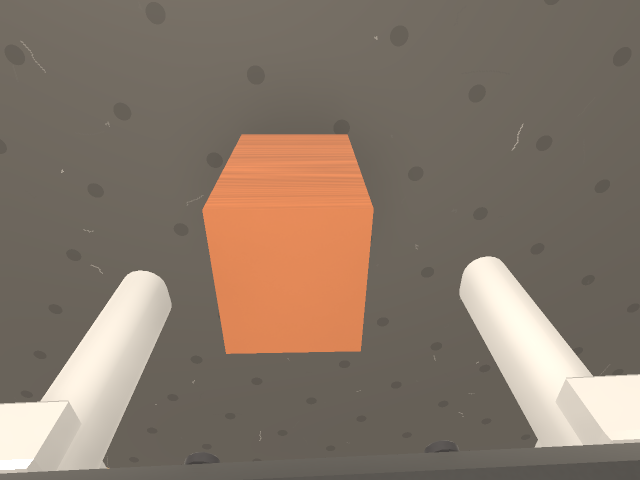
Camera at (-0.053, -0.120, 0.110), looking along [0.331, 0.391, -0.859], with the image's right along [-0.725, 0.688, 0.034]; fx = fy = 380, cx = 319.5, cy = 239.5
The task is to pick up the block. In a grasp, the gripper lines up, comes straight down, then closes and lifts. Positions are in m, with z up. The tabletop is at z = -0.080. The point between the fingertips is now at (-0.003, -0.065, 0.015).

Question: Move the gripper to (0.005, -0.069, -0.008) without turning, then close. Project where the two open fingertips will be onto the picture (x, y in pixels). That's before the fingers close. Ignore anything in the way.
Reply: (164, 260) and (414, 250)

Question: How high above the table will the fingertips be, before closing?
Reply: 0.072 m

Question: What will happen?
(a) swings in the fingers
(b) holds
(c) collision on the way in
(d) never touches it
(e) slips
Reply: b

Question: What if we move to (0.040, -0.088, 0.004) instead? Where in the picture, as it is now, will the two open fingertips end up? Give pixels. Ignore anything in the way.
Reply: (50, 306) and (311, 295)

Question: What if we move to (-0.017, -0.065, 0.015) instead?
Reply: (197, 267) and (500, 255)

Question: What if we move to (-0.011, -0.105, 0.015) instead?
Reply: (57, 192) and (402, 180)

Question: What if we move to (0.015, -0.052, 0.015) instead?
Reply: (168, 343) and (435, 332)
